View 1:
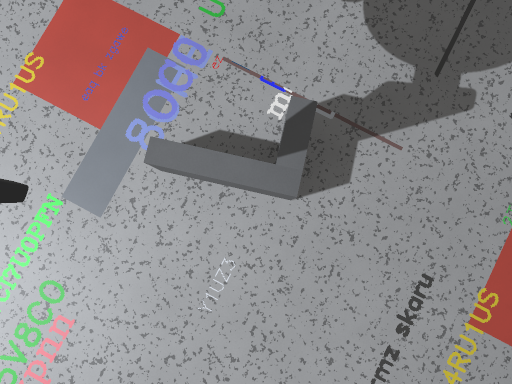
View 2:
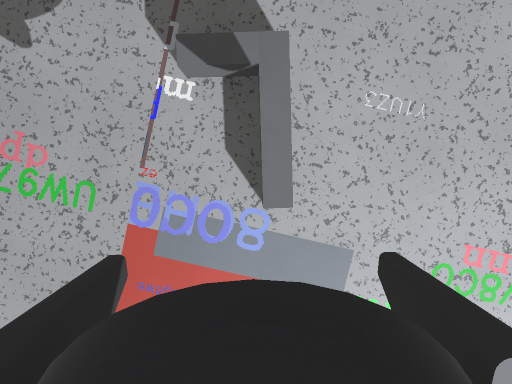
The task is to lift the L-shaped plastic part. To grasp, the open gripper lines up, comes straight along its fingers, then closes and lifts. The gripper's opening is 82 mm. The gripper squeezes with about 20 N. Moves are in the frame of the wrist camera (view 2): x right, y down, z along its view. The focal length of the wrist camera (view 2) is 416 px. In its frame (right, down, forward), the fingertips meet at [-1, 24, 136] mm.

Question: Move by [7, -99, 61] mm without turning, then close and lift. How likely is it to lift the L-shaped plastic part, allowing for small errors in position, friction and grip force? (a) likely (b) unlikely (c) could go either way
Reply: c

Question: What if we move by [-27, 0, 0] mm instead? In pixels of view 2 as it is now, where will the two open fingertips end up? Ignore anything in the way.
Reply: [43, 266] and [295, 263]

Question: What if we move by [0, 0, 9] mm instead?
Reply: [134, 262] and [371, 259]

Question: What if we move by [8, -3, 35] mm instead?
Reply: [173, 243] and [373, 241]

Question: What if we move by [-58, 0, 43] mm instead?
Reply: [23, 248] and [215, 246]
